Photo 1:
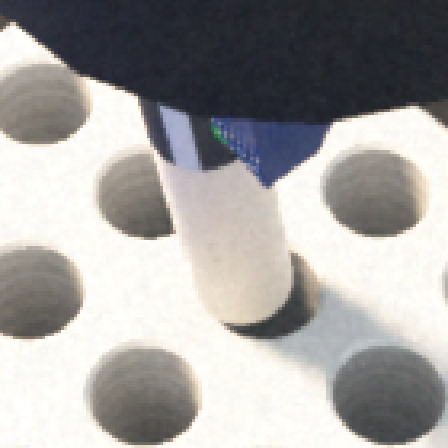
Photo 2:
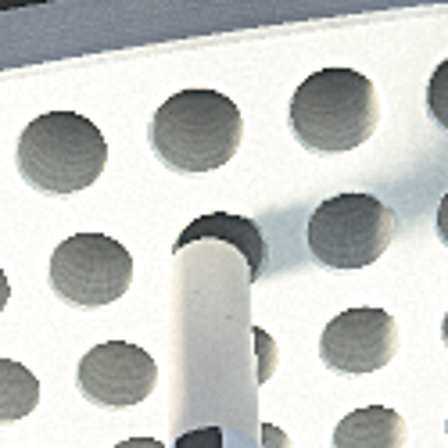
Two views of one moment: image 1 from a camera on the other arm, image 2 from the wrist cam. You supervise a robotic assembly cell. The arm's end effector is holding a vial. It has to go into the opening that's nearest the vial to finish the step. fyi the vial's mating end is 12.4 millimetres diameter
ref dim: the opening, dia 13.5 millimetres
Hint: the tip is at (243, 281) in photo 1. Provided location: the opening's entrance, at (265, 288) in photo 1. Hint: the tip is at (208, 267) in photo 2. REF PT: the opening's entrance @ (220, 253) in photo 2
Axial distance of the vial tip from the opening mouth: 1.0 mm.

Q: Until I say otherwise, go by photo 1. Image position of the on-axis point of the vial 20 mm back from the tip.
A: (224, 205)
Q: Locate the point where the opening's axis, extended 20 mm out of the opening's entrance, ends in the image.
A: (267, 197)
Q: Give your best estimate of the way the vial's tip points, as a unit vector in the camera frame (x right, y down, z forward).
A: [0.12, 0.50, 0.86]
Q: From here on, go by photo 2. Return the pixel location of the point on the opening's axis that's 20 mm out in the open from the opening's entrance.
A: (222, 323)
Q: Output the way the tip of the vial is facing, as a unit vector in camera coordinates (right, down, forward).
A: [-0.03, -0.65, 0.76]
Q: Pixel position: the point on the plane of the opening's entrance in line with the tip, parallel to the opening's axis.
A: (207, 264)
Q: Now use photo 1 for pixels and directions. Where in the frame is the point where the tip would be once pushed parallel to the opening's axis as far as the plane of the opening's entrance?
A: (243, 285)
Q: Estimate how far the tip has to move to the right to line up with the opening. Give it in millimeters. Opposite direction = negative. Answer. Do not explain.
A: 2.8
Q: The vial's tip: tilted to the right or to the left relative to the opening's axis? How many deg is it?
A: 6° right
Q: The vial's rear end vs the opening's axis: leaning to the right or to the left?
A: left
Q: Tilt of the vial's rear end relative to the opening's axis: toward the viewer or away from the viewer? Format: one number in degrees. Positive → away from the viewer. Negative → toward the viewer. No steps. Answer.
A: -6
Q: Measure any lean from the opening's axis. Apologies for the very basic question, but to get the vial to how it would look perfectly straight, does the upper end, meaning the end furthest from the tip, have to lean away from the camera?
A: Yes
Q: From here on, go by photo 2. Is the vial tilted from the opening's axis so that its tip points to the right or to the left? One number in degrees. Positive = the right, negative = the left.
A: -1
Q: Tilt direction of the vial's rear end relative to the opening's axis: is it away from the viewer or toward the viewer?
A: away
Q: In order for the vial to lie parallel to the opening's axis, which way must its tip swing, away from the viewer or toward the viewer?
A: away
